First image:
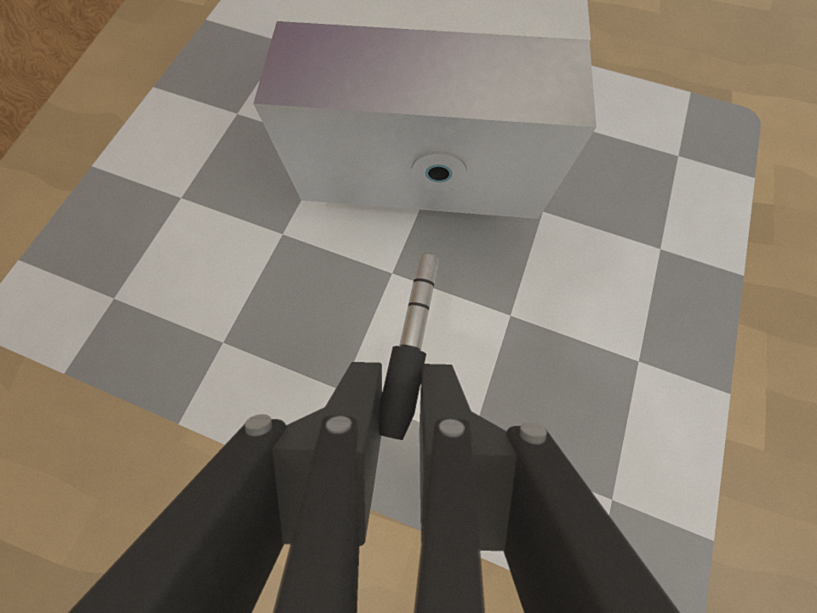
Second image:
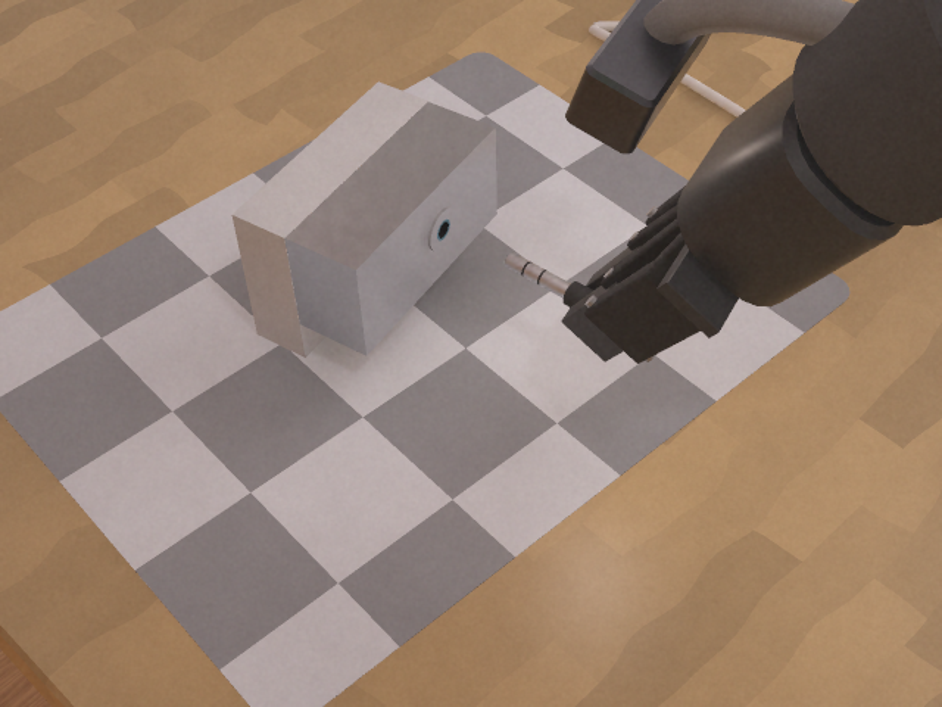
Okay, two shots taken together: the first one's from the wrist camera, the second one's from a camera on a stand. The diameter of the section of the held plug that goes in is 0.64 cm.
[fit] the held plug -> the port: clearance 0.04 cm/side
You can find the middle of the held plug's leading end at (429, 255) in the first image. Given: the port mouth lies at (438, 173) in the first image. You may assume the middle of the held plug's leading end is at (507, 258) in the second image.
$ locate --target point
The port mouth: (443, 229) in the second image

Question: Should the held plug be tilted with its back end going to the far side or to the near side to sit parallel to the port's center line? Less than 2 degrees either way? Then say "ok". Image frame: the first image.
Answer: ok
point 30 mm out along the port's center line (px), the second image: (508, 257)
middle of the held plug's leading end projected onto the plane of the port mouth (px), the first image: (436, 173)
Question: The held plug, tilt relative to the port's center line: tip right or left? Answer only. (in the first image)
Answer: right
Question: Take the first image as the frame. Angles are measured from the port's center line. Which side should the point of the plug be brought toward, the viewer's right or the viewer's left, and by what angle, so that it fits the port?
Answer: The viewer's left, 7°
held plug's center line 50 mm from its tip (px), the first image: (393, 423)
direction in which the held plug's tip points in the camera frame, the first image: [0.21, -0.93, 0.29]
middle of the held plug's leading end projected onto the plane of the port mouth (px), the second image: (442, 231)
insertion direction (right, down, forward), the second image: [-0.84, -0.39, 0.38]
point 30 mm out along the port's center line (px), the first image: (432, 255)
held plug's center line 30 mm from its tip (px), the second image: (570, 293)
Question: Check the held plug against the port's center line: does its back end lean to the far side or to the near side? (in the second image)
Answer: near side
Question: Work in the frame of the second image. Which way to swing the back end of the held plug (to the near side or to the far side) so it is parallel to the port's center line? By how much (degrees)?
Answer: far side, 4 degrees
